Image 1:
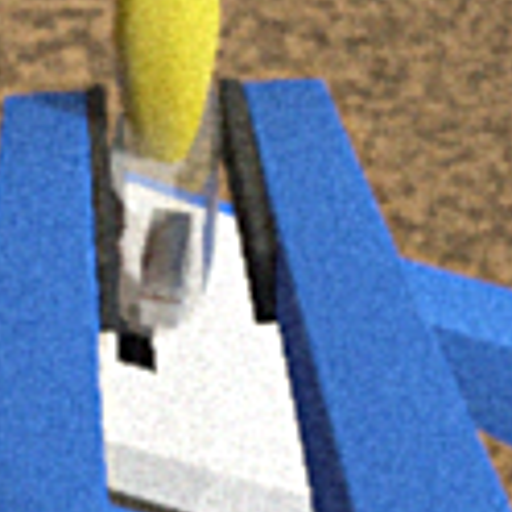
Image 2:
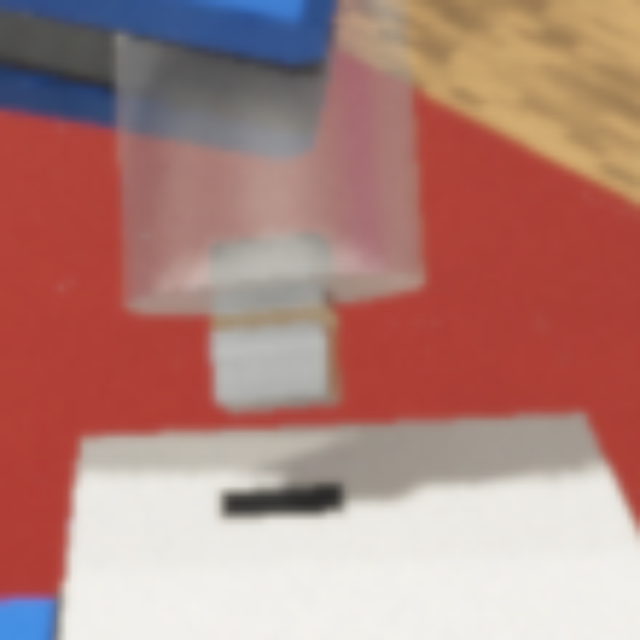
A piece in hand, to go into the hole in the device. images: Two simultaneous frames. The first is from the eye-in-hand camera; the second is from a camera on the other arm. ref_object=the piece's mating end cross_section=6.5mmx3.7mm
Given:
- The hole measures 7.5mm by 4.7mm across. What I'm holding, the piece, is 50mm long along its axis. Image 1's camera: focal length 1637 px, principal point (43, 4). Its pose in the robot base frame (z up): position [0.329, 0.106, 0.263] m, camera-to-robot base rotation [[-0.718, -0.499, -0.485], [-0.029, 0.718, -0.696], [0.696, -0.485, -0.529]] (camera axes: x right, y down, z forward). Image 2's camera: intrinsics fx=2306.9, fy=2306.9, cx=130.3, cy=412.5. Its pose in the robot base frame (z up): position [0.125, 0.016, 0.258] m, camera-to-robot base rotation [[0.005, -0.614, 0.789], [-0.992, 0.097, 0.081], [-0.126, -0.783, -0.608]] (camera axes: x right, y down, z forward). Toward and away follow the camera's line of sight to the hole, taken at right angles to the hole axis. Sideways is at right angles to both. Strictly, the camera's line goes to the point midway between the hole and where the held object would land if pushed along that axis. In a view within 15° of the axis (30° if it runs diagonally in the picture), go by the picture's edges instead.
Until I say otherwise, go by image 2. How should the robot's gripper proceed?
Swing the piece's rear end 31 degrees toward the viewer, pivoting on its tip. Twist it 14 degrees anticlockwise, as seen from its rear end. Then guide it straight in.

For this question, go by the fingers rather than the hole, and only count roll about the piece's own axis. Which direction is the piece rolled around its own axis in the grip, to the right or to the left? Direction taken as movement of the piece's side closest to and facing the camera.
Left

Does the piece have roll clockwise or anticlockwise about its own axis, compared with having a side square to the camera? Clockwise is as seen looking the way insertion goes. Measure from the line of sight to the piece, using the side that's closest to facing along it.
Clockwise
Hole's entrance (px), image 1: (134, 336)
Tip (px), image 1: (166, 300)
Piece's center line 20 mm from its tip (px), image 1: (166, 159)
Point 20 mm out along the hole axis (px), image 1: (247, 217)
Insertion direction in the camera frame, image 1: [-0.47, 0.65, 0.60]
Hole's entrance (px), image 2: (281, 501)
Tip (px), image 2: (278, 403)
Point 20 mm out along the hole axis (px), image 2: (269, 173)
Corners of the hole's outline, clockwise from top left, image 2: (217, 489), (342, 482), (348, 515), (219, 521)
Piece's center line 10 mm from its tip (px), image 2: (270, 234)
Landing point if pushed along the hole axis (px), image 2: (282, 500)
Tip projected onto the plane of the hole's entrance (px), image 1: (133, 335)
